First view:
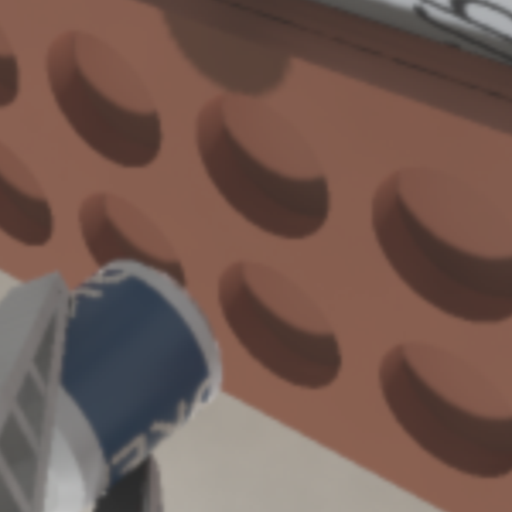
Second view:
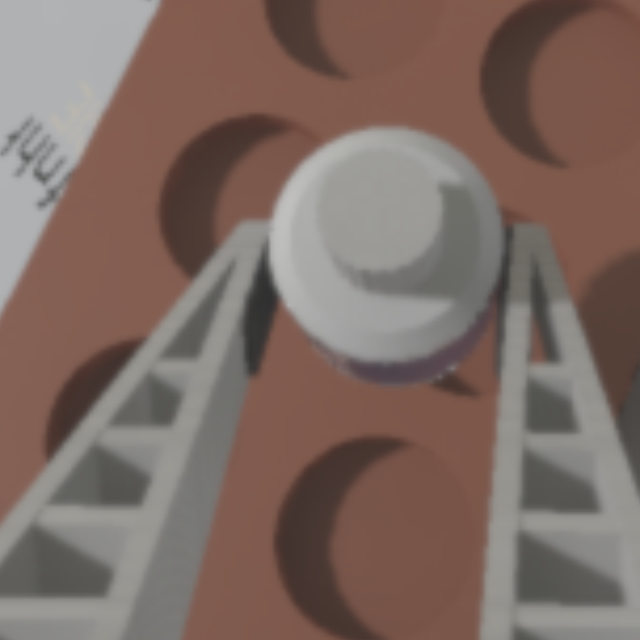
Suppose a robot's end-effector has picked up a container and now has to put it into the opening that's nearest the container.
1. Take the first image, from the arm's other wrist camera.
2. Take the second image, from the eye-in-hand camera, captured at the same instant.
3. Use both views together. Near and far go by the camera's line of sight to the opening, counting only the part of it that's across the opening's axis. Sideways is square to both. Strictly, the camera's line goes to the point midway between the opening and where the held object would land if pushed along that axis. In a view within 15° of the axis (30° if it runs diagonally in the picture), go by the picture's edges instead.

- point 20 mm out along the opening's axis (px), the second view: (467, 267)
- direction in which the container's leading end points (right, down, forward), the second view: [-0.04, 0.30, 0.95]
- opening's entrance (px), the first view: (260, 167)
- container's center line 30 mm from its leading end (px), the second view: (384, 230)
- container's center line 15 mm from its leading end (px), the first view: (82, 392)
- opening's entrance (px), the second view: (477, 299)
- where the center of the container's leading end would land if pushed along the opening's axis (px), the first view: (296, 211)
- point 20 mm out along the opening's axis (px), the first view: (162, 249)
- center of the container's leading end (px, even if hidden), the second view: (396, 286)
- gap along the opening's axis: 26 mm
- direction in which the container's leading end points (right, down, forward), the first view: [0.66, -0.48, 0.58]
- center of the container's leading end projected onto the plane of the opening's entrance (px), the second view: (418, 326)
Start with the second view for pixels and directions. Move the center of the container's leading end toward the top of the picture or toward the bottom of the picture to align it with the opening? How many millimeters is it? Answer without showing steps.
up, 3 mm
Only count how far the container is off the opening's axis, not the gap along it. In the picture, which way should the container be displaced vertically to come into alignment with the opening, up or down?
Up
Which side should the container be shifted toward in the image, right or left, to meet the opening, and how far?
Right, 7 mm
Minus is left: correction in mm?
7 mm
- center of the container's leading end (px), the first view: (168, 325)
